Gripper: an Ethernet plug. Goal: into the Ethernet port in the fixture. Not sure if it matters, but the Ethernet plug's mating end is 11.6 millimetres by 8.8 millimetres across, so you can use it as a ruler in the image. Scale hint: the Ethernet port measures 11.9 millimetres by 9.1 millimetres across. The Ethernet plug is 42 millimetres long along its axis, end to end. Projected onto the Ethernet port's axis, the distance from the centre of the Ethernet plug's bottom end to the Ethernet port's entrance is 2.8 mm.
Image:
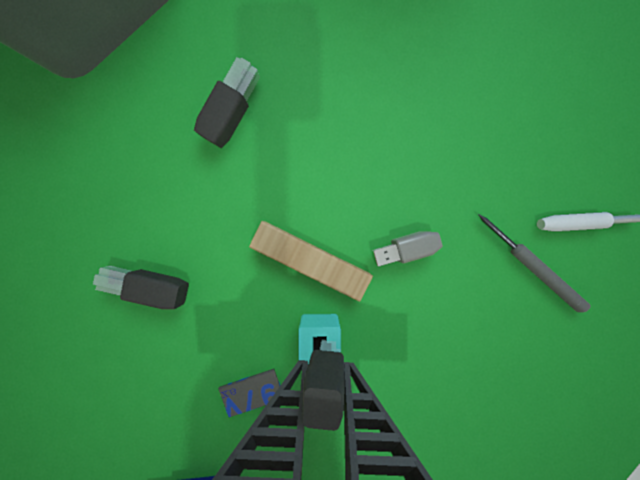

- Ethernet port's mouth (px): x=319, y=348
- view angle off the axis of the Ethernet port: 25°
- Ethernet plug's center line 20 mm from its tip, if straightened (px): x=330, y=377
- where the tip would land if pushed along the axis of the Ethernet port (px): x=328, y=350

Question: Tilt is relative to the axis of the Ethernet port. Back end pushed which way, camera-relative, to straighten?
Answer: Away from the camera.

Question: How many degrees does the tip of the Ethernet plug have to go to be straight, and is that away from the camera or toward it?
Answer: 4°, toward the camera

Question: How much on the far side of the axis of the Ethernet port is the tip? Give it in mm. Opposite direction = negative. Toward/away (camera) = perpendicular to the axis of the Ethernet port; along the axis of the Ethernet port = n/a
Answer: 1.1

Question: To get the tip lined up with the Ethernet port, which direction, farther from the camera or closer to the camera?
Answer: closer

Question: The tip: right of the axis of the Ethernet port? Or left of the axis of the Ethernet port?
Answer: right

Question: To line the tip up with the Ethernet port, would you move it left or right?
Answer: left

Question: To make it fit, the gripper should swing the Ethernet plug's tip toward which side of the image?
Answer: Left
